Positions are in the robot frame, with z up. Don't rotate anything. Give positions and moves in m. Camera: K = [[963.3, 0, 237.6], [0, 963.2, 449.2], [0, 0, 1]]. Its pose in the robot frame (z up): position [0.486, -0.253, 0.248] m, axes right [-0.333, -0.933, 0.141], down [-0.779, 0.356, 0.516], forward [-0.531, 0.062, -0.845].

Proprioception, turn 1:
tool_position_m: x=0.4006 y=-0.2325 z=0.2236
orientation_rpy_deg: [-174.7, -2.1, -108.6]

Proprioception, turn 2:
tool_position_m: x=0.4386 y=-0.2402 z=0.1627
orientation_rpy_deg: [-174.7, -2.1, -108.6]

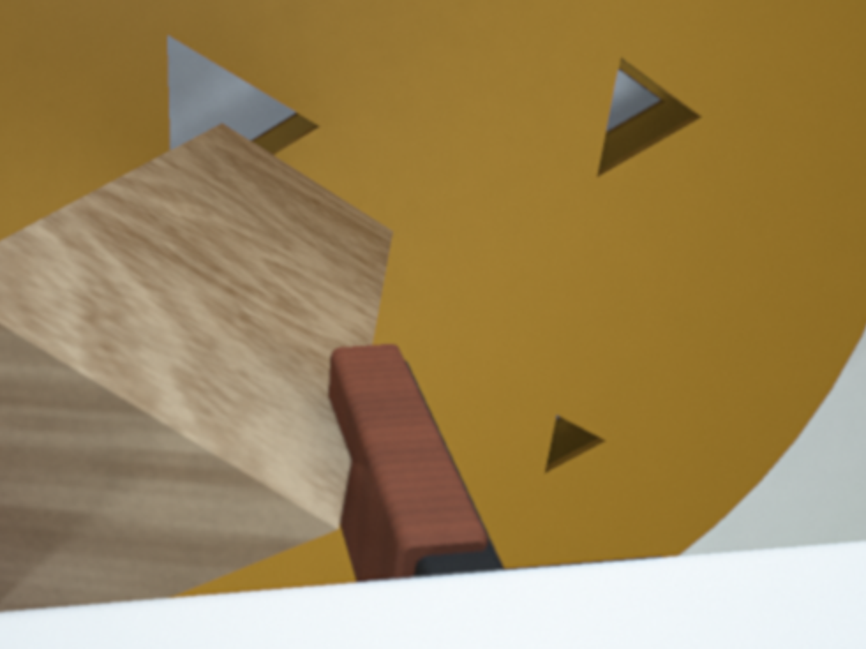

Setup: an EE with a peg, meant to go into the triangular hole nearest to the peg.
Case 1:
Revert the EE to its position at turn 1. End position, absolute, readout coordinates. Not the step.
x=0.4006 y=-0.2325 z=0.2236

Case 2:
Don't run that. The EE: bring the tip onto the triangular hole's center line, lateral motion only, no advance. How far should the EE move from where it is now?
x=0.0099 y=0.0024 z=0.0000
